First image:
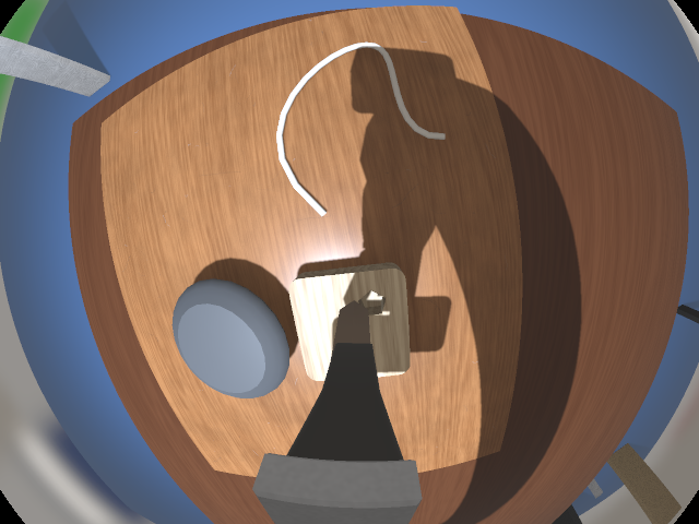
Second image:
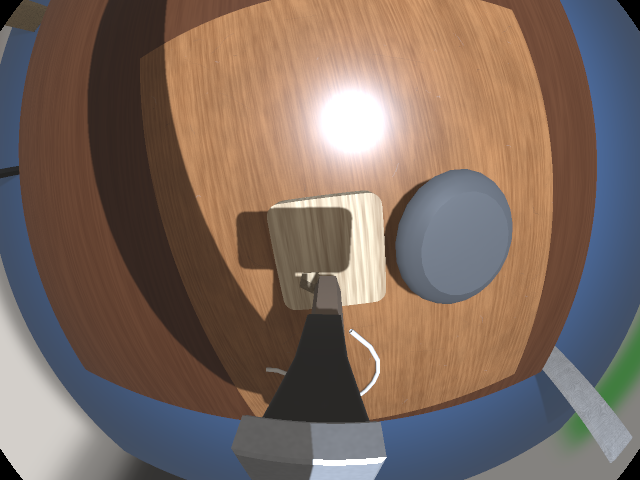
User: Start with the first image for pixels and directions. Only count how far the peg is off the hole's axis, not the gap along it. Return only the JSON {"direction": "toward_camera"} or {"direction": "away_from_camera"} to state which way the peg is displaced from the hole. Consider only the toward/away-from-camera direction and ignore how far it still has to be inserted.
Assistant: {"direction": "away_from_camera"}

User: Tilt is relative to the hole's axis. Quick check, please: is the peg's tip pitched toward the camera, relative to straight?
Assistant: Yes

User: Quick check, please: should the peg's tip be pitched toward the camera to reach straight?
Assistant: No

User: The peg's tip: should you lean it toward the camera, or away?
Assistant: away

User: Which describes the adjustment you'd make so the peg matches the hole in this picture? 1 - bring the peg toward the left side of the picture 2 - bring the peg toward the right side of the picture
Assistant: 2

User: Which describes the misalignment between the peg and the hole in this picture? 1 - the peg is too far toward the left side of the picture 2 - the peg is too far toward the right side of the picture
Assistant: 1

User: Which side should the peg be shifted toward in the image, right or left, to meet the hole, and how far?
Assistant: Right, 12 mm

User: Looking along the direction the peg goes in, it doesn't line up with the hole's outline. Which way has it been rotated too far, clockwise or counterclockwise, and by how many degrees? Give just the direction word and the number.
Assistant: clockwise 7
